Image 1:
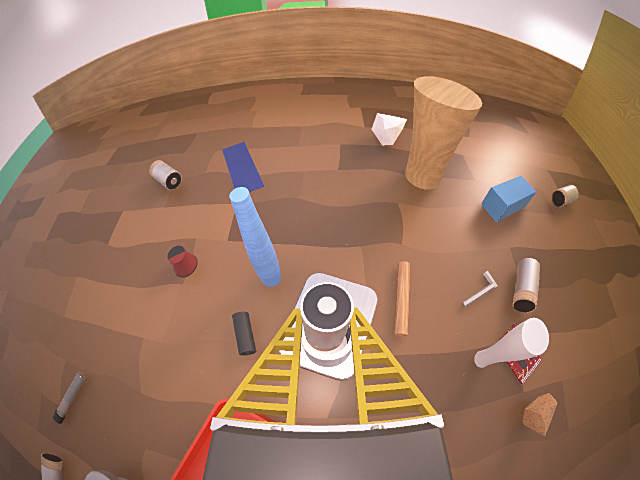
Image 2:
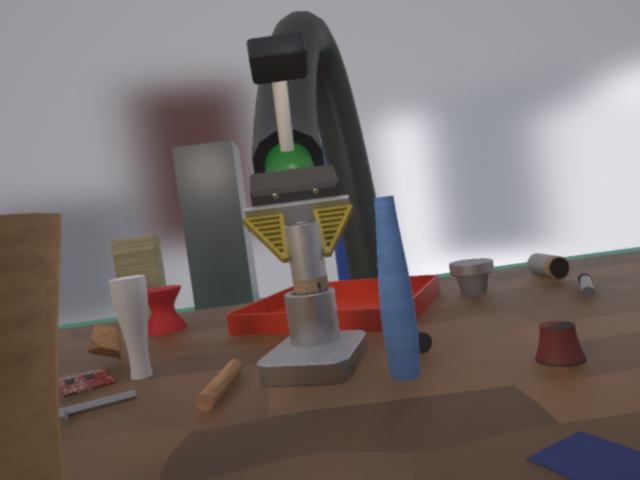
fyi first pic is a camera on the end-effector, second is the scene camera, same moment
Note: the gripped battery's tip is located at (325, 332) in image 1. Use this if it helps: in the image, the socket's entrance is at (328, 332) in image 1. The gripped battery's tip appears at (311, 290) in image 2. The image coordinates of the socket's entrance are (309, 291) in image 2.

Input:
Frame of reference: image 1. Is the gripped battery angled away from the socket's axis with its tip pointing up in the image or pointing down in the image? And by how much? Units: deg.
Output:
Down, 0.6°

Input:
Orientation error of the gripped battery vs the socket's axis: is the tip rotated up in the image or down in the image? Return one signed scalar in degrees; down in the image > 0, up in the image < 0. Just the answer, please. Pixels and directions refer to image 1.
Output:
0.6

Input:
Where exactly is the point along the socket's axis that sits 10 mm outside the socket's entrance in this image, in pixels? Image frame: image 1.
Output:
(328, 328)

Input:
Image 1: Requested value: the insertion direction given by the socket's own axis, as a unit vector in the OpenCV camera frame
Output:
[0.02, 0.55, 0.84]

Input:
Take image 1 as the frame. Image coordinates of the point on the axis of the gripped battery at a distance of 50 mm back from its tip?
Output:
(327, 305)

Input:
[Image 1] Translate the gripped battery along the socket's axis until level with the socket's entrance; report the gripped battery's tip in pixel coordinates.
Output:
(325, 332)

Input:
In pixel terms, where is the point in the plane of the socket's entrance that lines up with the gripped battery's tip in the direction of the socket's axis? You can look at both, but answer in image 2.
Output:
(311, 291)

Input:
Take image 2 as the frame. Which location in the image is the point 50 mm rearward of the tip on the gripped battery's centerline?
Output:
(301, 223)

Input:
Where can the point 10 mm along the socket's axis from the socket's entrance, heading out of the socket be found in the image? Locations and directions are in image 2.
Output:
(307, 278)

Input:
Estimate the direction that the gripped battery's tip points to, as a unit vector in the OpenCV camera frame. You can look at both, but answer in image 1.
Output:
[0.00, 0.56, 0.83]

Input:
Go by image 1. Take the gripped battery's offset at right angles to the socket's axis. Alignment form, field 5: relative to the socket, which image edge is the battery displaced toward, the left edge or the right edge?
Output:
Left edge

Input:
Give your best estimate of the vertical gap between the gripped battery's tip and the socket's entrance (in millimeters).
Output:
0 mm

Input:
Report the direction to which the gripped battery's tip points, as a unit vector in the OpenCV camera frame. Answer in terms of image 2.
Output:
[0.15, 0.99, 0.06]

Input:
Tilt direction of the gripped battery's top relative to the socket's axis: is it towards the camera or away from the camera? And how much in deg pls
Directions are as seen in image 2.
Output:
Towards, 0.6°
